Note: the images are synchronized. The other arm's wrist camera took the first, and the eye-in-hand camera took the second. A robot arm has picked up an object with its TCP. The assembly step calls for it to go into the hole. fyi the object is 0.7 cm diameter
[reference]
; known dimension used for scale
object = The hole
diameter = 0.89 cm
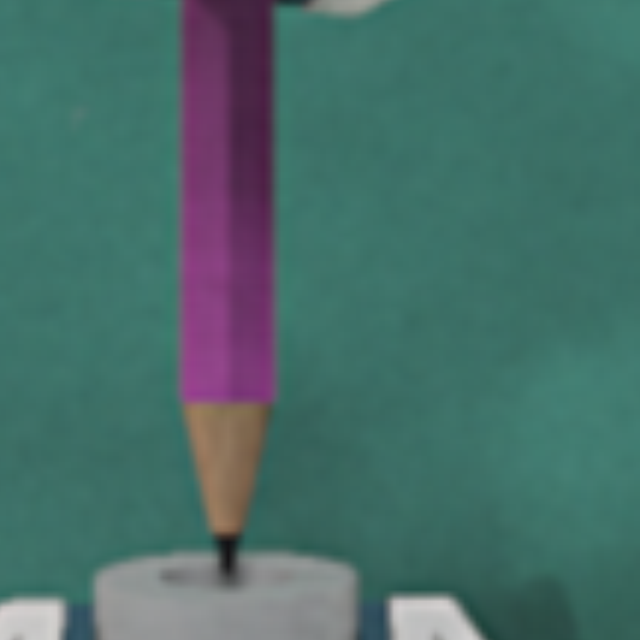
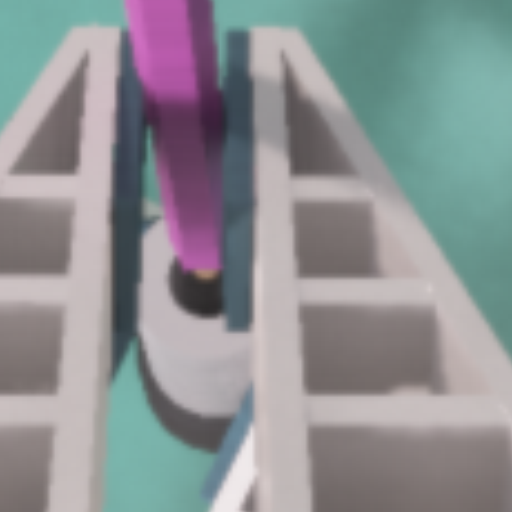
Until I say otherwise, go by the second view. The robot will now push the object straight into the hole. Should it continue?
Yes. It's lined up and straight, so slide it straight in.
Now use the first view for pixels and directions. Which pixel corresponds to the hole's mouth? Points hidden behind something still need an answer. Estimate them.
(226, 575)
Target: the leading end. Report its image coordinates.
(227, 573)
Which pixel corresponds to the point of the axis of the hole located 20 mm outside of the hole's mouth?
(226, 271)
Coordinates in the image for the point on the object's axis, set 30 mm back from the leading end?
(228, 116)
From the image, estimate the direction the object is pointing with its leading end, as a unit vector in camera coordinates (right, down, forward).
[0.00, 1.00, 0.03]
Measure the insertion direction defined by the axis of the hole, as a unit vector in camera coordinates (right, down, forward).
[0.00, 1.00, 0.03]
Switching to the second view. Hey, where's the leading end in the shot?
(208, 278)
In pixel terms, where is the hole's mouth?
(208, 277)
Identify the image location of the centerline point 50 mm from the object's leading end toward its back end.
(181, 89)
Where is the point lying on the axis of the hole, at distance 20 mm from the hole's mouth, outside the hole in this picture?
(197, 212)
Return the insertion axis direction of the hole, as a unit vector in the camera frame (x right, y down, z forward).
[0.03, 0.55, 0.83]
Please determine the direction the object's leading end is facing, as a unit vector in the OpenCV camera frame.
[0.03, 0.55, 0.83]
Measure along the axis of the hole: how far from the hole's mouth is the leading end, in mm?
0.2 mm
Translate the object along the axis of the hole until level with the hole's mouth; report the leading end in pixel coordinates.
(208, 278)
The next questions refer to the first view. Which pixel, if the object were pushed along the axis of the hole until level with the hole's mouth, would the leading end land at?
(227, 575)
